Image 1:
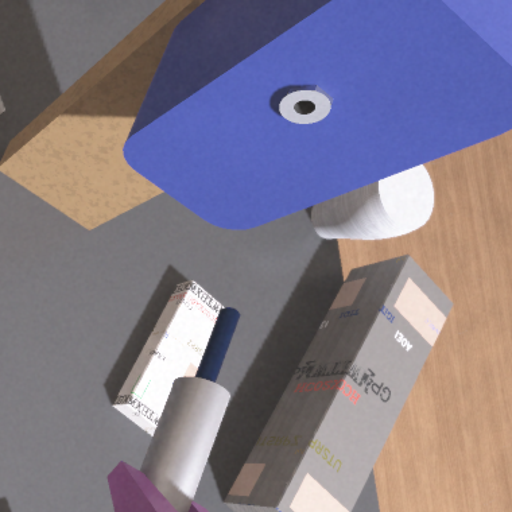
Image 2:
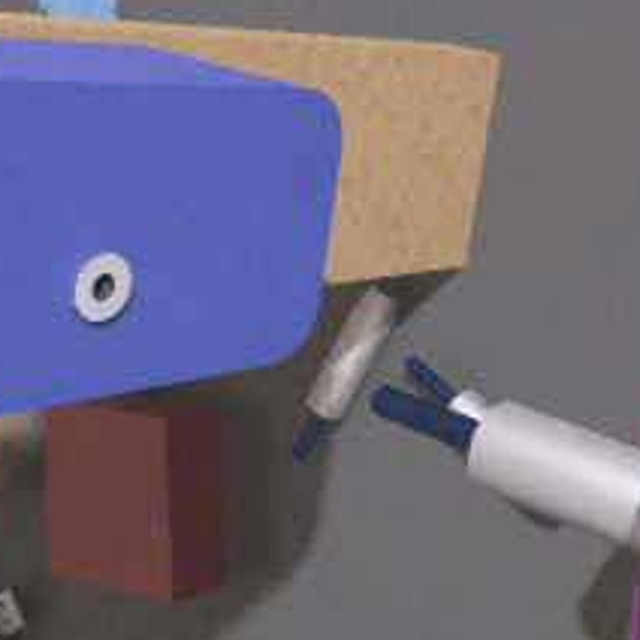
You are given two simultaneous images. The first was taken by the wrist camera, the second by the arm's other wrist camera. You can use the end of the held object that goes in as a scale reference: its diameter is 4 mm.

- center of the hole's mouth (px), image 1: (304, 107)
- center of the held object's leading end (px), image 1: (230, 310)
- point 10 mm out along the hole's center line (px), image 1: (290, 144)
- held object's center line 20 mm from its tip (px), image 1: (198, 397)
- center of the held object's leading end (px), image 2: (378, 398)
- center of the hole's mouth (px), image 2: (103, 287)
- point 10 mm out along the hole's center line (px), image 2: (151, 306)
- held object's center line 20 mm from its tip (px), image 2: (509, 450)
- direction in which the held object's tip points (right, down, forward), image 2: [-0.81, -0.26, 0.53]
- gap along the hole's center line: 52 mm
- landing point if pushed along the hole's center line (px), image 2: (98, 288)
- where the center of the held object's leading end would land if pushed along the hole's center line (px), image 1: (307, 105)
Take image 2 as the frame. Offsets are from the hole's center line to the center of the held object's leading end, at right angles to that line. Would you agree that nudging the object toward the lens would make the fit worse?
Yes
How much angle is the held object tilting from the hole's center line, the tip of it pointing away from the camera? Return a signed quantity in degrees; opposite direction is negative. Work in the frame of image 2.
0
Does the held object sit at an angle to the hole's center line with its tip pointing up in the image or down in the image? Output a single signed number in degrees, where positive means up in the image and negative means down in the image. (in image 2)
0
